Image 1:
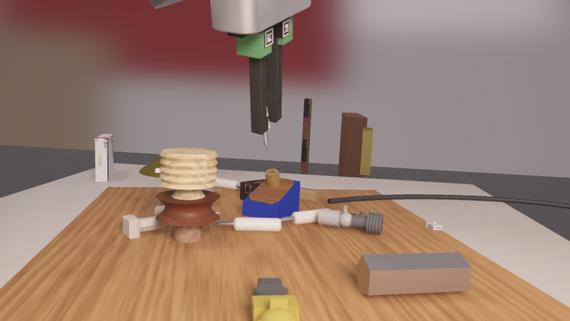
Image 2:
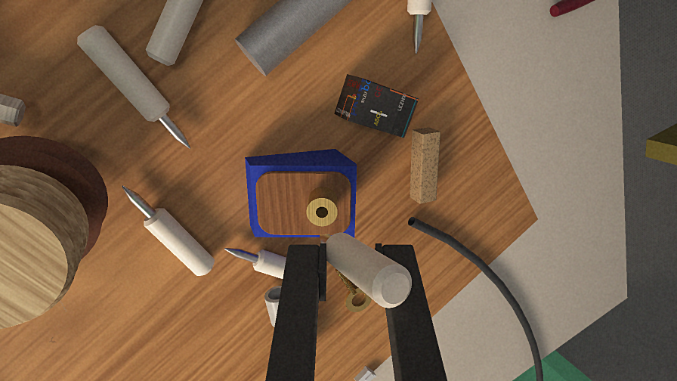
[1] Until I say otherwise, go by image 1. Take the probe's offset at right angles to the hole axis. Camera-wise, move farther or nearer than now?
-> Nearer
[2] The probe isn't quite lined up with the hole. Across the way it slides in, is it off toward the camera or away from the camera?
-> away
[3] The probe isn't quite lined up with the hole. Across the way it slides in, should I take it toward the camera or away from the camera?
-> toward
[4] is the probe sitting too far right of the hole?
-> no
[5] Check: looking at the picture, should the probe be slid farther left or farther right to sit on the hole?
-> Farther right
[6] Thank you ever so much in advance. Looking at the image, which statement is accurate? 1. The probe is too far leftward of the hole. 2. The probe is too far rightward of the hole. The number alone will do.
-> 1
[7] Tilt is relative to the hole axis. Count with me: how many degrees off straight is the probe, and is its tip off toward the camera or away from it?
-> 25 degrees, toward the camera.
